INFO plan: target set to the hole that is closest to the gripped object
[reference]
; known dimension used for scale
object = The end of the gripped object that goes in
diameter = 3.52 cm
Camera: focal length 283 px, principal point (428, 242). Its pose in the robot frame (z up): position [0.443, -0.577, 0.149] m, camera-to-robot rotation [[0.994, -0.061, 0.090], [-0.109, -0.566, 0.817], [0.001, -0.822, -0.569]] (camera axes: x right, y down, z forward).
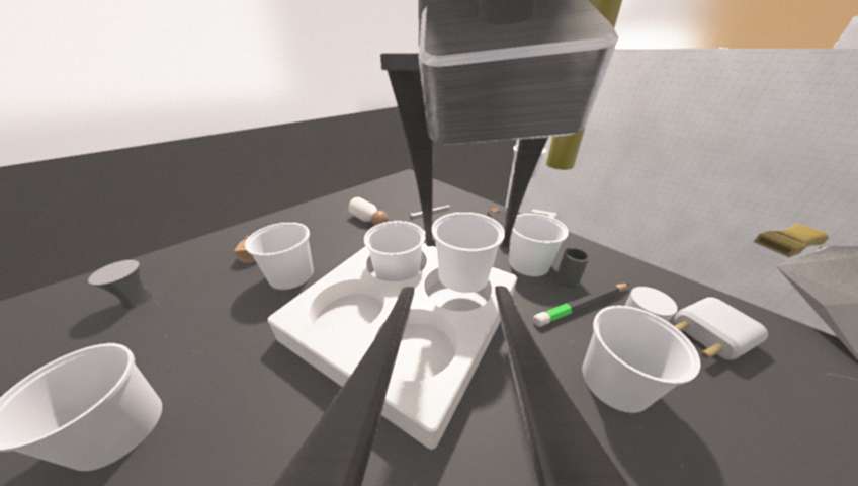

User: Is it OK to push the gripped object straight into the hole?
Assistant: Yes. It's lined up and straight, so guide it straight in.
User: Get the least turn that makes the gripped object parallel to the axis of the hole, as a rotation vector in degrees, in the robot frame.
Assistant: [0, 0, 0]
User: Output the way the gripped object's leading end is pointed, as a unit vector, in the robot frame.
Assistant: [0.00, 0.00, -1.00]
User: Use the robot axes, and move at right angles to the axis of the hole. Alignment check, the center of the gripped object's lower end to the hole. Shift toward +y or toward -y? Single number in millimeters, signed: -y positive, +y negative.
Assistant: 2.2
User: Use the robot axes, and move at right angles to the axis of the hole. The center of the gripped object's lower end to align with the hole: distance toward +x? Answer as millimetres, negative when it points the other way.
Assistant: -4.3
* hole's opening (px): (457, 285)
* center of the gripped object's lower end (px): (463, 275)
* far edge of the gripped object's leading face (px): (464, 260)
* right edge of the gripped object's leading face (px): (488, 277)
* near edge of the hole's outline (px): (455, 311)
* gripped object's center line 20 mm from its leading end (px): (465, 253)
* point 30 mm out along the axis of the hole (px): (460, 251)
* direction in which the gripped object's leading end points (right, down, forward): [0.00, 0.82, 0.57]
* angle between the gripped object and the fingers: 0 degrees
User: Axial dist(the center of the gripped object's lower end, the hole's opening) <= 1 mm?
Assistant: no
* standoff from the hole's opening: 6.9 mm
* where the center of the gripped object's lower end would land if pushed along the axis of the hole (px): (462, 282)
